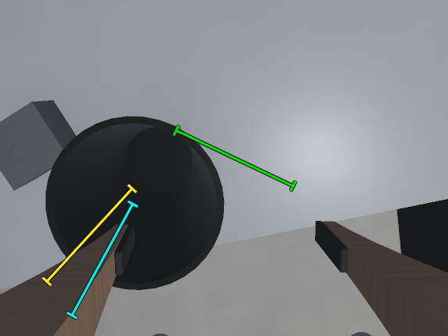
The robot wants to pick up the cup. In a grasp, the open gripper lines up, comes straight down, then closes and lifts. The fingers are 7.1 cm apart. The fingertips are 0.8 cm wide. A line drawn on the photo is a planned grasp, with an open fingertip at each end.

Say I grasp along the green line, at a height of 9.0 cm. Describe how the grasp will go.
A finger hits the cup on the way in.
